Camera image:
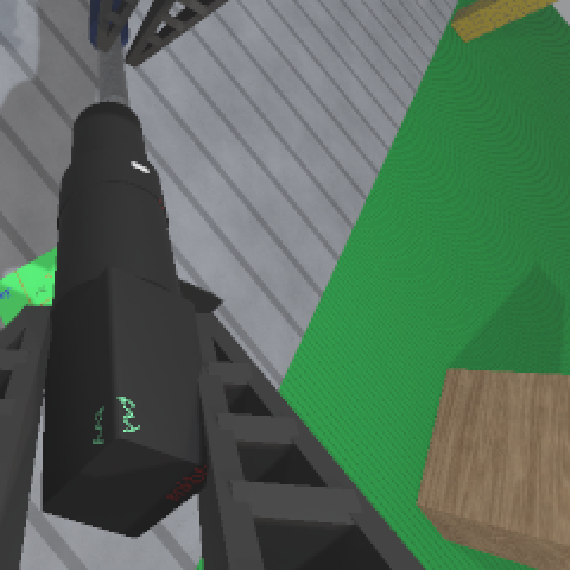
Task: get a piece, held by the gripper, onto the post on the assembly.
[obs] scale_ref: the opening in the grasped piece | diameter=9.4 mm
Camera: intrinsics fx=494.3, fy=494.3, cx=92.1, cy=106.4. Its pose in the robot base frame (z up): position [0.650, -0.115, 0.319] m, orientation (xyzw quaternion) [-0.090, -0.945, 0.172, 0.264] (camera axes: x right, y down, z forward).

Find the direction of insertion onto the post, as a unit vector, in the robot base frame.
[-0.51, -0.67, -0.53]

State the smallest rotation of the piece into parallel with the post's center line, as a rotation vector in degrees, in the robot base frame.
[0, 0, 0]

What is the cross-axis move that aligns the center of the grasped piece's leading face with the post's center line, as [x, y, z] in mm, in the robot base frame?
[-2.2, 1.3, 0.5]

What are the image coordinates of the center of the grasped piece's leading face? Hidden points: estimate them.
(107, 131)

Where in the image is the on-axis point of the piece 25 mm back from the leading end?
(110, 190)

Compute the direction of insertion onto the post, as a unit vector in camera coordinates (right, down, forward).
[0.01, -0.46, 0.89]

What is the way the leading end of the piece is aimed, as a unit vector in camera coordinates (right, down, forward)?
[0.00, -0.46, 0.89]

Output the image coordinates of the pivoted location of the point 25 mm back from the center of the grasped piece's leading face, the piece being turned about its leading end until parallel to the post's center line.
(109, 190)

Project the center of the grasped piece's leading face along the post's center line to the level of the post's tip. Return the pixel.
(106, 108)

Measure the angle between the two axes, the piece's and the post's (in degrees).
0
